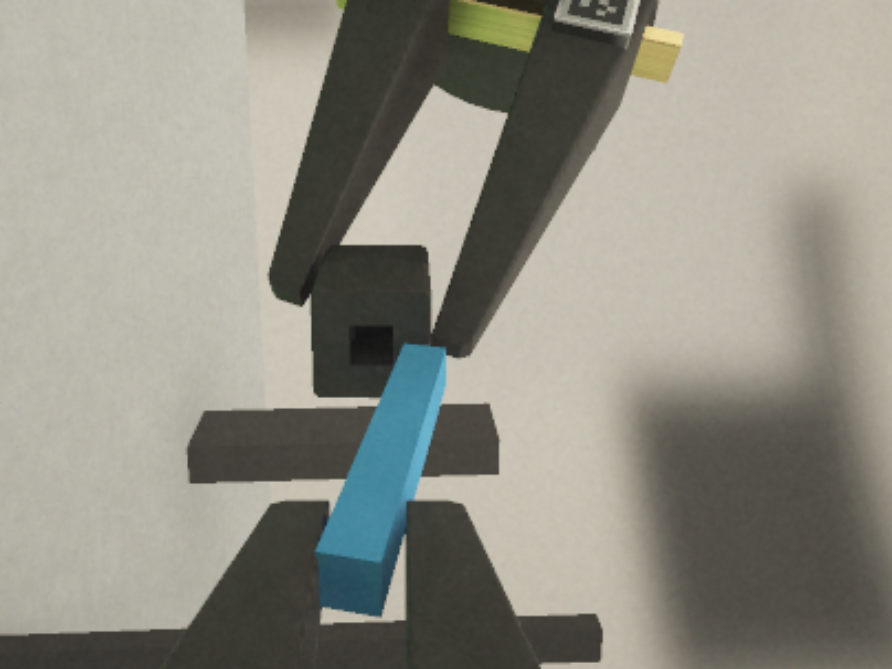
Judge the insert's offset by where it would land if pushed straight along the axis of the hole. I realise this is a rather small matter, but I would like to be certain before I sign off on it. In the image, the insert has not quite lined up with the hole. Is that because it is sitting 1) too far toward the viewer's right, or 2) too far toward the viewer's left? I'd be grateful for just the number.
1
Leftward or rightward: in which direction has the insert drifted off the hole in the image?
Rightward
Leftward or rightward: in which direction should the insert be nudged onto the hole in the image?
Leftward
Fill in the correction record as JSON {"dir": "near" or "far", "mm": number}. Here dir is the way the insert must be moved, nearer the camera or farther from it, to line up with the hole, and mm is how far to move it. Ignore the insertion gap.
{"dir": "near", "mm": 2.5}
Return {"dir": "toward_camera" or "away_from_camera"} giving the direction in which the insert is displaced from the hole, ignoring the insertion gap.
{"dir": "away_from_camera"}
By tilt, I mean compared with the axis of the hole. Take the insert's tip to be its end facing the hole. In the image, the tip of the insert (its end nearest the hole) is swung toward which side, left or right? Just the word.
right
